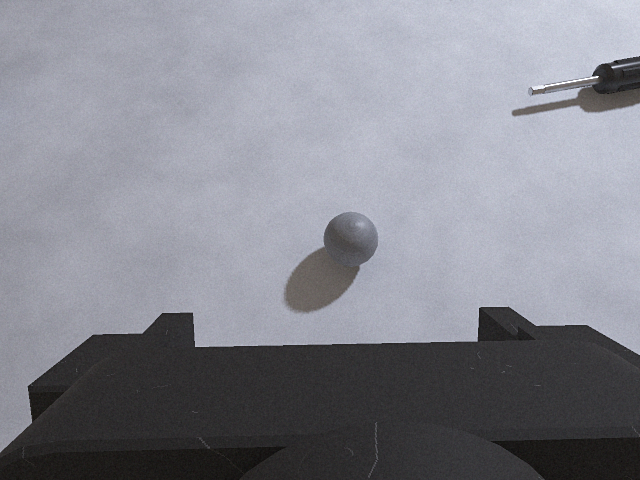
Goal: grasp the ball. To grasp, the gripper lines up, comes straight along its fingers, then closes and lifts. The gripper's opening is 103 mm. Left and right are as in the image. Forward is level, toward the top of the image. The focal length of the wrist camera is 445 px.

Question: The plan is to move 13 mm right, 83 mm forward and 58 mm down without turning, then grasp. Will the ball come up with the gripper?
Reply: Yes.
